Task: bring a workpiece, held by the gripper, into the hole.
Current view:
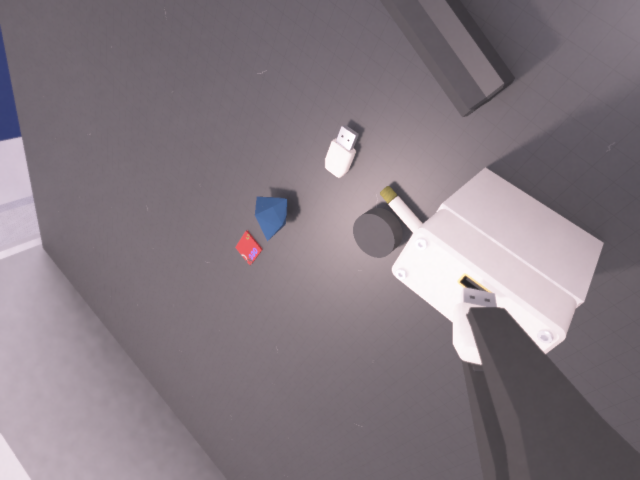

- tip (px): (477, 294)
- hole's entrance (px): (475, 288)
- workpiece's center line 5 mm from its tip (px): (478, 302)
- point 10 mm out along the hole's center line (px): (465, 301)
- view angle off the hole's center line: 36 deg
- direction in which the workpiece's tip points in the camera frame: [0.27, -0.48, 0.83]
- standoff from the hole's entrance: 4.4 mm
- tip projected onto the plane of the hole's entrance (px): (481, 289)
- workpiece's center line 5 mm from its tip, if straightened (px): (472, 301)
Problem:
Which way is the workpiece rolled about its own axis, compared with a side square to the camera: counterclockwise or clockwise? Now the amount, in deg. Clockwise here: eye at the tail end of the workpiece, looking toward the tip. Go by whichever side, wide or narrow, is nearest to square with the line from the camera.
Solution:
clockwise, 17 deg
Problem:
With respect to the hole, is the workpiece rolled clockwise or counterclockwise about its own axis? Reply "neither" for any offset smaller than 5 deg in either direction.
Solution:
counterclockwise
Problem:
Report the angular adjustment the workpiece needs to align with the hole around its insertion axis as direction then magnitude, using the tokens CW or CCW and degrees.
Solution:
CW 19
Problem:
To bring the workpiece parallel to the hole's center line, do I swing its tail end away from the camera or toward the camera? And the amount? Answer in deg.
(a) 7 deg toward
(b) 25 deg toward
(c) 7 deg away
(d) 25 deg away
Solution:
c
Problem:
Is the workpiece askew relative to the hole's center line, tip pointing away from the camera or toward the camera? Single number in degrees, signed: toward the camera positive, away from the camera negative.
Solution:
-7
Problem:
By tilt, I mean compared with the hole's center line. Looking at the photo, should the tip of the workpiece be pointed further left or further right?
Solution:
It should be pointed further right.
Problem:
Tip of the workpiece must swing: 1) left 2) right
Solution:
2
